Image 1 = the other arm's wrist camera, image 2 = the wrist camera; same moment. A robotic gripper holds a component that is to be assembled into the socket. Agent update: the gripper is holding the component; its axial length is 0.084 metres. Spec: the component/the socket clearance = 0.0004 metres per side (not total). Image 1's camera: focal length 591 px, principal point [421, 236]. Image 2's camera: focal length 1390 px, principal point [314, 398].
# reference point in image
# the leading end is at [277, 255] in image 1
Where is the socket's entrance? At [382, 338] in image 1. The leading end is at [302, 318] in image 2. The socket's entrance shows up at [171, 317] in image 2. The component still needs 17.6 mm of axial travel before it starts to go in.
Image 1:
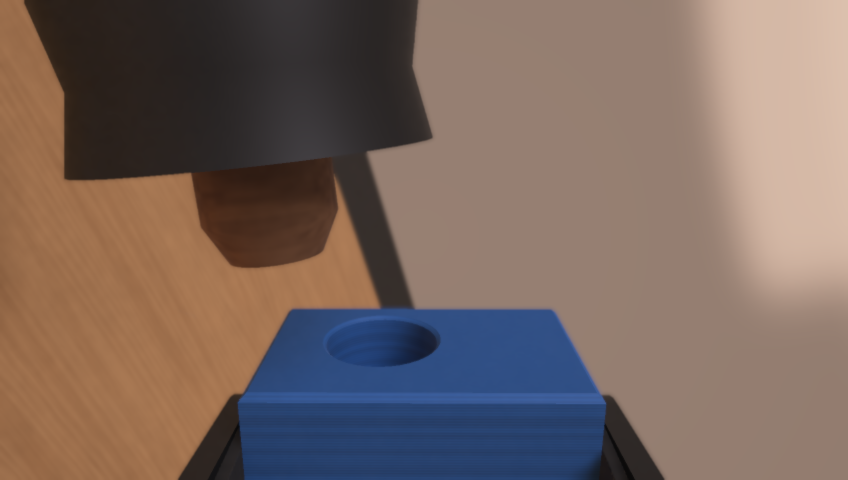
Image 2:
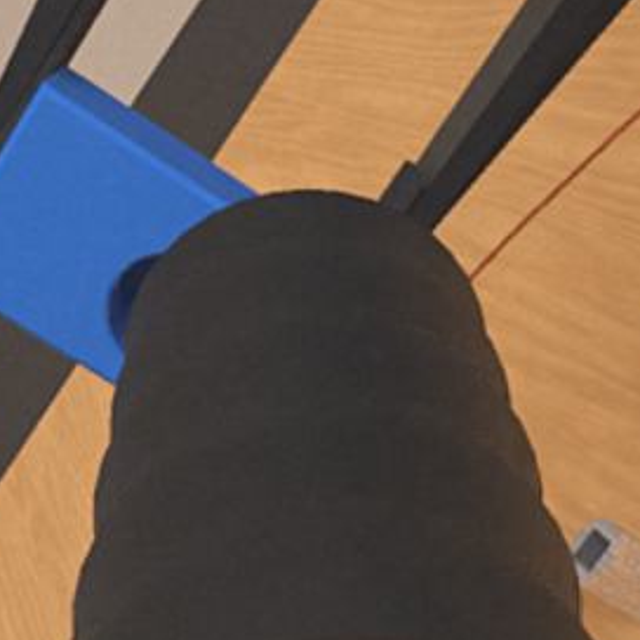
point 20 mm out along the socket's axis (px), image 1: [379, 208]
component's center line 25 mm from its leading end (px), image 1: [243, 34]
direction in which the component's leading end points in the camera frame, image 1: [0.10, 0.97, 0.21]
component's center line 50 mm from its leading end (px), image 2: [322, 562]
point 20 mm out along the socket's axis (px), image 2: [152, 371]
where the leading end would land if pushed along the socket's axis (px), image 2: [305, 276]
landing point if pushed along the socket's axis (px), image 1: [286, 387]

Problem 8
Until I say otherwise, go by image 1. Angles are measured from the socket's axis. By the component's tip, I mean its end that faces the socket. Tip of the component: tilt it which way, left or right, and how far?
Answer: 5° to the left

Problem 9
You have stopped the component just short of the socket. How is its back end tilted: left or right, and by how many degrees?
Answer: Left, 5°

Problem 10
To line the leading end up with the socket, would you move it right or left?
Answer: right

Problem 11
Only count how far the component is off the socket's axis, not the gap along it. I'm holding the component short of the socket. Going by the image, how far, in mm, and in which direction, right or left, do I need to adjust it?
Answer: 13.3 mm, right

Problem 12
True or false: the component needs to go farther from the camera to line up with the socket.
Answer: True

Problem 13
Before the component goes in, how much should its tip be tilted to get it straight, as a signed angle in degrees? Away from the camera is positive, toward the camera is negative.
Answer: +4°

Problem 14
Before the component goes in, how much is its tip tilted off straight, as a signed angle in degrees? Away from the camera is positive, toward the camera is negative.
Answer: -4°
